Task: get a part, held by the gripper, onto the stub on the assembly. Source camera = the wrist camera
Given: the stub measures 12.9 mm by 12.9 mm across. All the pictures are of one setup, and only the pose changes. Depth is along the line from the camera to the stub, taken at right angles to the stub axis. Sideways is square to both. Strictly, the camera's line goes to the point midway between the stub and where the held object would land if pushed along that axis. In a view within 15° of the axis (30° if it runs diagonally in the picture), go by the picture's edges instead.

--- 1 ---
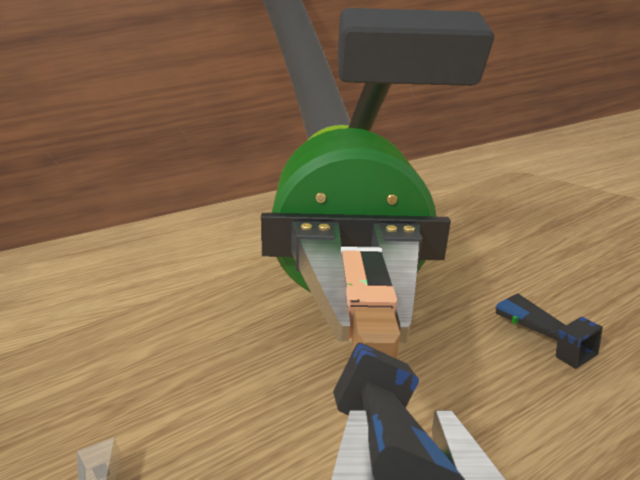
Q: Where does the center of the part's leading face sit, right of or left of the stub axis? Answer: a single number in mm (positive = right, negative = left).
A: -3
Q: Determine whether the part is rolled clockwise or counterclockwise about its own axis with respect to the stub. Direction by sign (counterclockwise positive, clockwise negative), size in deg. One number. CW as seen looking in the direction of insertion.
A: -25
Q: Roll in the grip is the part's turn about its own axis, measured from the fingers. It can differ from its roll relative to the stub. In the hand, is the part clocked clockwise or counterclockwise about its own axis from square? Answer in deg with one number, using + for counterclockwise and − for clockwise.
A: -26
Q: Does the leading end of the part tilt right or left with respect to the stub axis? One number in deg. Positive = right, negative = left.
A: -8
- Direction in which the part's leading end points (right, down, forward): [-0.07, -0.07, 0.99]

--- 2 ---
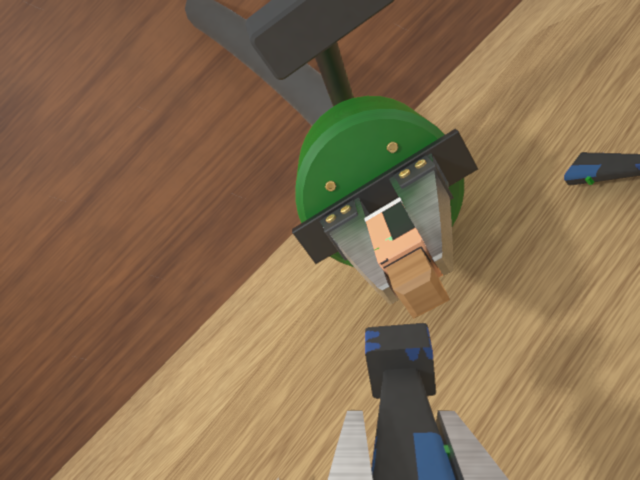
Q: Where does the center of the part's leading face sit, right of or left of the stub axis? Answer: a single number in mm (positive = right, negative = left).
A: -11
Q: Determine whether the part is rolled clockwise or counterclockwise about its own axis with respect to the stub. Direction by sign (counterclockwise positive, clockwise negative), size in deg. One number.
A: -23
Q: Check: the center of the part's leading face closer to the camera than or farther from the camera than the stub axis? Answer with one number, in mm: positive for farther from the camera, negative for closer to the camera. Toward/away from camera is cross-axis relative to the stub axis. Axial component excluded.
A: 4
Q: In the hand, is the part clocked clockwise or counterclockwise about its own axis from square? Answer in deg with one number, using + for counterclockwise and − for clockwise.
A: 11
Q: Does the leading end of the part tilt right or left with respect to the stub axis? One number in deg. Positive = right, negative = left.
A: 7
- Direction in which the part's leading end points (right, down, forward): [0.10, -0.46, 0.88]

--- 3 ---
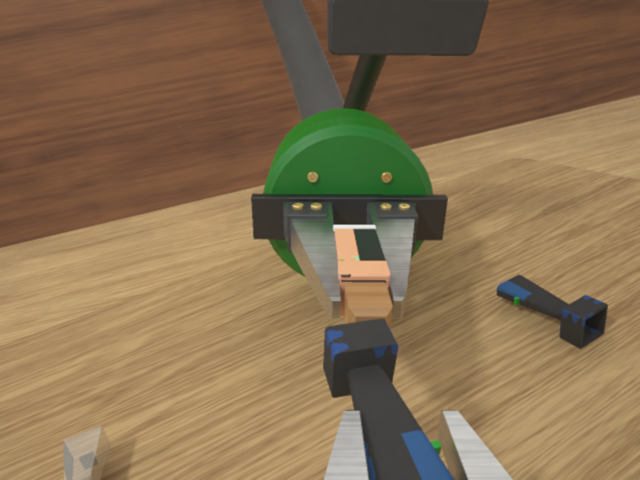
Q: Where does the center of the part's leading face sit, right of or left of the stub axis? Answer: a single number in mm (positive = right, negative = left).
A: -5
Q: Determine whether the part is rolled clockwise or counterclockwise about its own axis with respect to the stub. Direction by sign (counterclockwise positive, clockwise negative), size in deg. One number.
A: 0
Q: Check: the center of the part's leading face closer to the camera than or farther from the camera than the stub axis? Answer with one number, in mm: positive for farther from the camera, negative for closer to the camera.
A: -1
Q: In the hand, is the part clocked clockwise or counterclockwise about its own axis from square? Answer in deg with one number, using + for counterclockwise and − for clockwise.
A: -1
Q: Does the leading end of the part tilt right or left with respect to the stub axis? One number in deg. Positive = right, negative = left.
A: -11
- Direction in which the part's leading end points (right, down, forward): [-0.22, -0.52, 0.83]

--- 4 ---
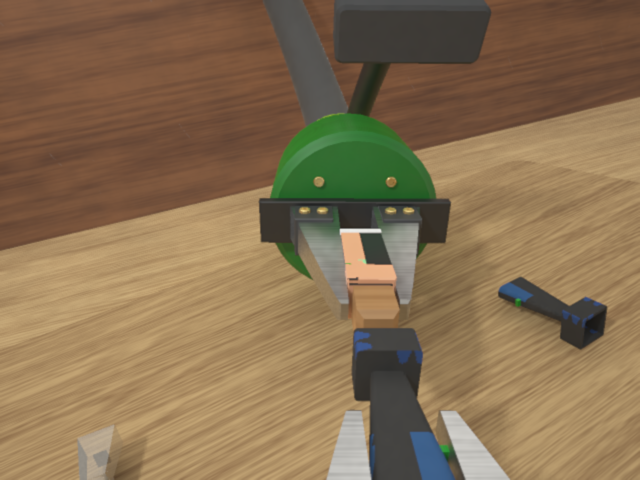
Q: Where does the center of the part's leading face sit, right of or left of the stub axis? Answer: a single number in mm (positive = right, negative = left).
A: 0
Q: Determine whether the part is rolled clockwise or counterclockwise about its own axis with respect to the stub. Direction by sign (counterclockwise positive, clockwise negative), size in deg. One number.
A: 0
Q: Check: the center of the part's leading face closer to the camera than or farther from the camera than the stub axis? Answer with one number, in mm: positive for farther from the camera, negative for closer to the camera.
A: 0
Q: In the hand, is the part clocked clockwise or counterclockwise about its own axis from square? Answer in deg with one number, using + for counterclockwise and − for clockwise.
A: 0
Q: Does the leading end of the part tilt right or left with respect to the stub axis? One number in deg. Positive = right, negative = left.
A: 0
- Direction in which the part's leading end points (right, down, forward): [0.00, -0.40, 0.92]

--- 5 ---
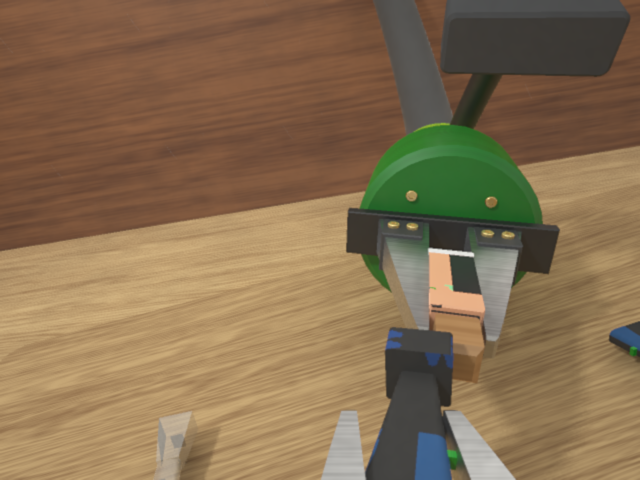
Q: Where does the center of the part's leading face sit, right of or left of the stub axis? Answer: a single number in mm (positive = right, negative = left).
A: -10
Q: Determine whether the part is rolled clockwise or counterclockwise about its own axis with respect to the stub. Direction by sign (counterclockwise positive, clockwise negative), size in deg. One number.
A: 5
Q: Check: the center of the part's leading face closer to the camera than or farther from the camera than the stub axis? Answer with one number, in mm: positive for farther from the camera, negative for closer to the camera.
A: -5
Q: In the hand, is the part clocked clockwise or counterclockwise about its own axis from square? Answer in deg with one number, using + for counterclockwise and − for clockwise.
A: 6
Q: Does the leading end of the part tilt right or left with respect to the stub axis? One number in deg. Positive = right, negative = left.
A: 3
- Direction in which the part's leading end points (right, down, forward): [0.27, -0.39, 0.88]

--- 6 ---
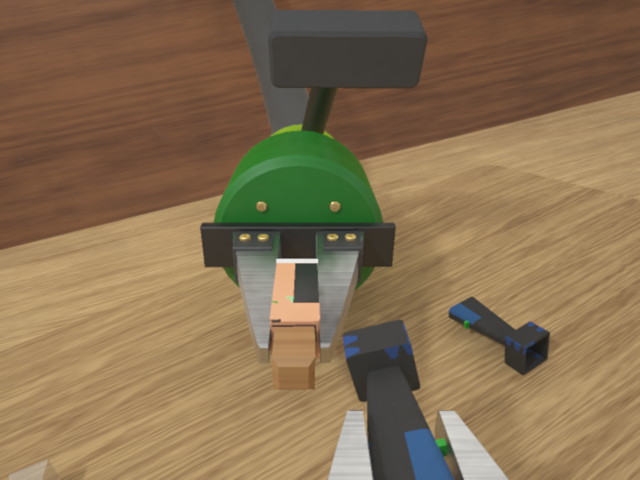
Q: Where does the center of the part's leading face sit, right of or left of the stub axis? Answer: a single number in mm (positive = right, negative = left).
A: 25
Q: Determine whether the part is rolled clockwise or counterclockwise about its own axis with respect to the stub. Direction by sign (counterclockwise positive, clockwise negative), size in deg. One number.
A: 16
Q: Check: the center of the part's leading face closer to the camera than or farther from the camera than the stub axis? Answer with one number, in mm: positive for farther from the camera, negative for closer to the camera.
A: -11
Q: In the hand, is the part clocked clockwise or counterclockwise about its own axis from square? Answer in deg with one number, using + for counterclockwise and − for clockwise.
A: 16
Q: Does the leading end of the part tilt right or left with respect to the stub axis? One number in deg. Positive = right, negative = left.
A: -1
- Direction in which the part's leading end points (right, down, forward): [-0.03, -0.46, 0.89]

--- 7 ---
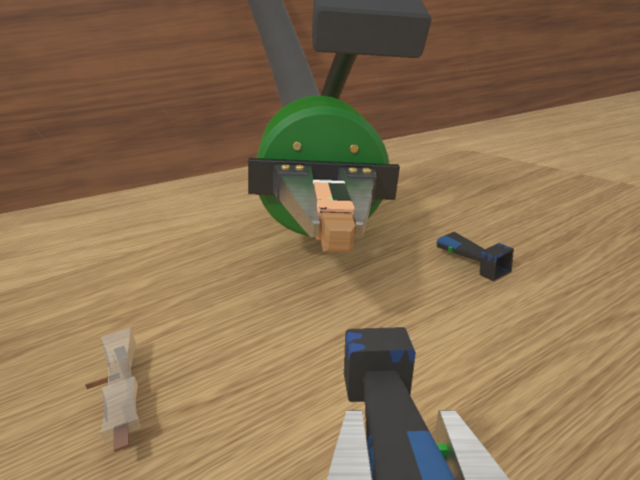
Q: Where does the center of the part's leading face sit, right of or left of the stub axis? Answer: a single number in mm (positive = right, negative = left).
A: 1
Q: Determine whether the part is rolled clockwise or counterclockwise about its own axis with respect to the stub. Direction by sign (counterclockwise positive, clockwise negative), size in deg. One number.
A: 3
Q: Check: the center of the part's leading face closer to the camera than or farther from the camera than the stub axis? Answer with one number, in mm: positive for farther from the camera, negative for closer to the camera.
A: 3
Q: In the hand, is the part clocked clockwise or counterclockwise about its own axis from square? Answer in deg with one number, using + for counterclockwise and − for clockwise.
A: 0
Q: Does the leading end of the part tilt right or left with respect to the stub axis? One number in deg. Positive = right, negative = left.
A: 0
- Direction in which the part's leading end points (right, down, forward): [-0.06, -0.41, 0.91]

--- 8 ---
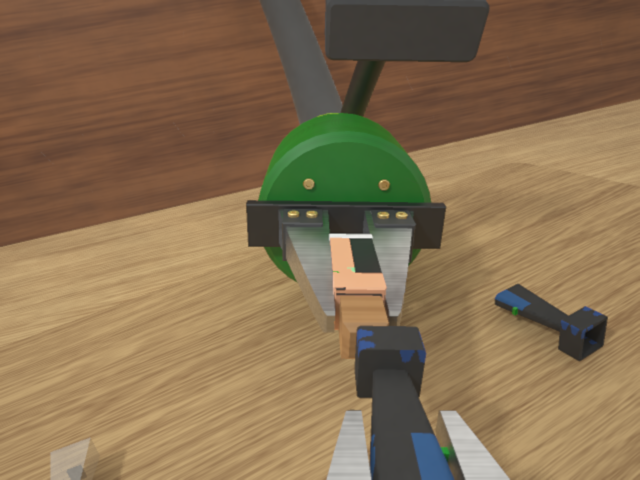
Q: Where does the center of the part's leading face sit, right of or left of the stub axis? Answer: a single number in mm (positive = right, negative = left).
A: 5
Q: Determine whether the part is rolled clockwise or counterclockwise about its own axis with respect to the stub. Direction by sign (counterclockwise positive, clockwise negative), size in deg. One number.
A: 1
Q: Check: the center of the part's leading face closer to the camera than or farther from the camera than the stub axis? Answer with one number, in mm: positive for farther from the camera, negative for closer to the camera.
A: 2
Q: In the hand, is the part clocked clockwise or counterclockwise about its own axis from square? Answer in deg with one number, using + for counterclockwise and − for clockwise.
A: 0
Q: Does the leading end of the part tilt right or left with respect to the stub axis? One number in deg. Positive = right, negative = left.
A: 2
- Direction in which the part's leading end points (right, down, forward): [0.02, -0.44, 0.90]
